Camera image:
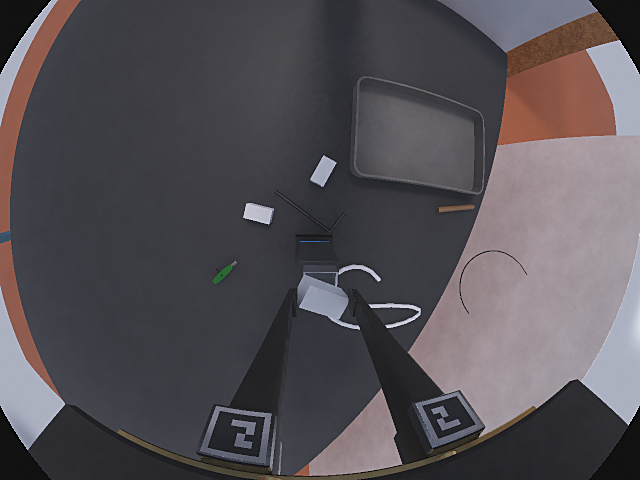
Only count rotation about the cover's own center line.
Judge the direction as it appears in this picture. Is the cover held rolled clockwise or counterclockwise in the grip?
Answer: Clockwise
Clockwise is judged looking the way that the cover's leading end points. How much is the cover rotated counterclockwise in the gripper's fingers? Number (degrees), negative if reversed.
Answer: -26
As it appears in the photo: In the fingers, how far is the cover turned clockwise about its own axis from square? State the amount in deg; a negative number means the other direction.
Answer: 26
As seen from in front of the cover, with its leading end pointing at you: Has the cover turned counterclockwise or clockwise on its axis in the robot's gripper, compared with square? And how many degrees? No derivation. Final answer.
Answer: Counterclockwise, 26 degrees
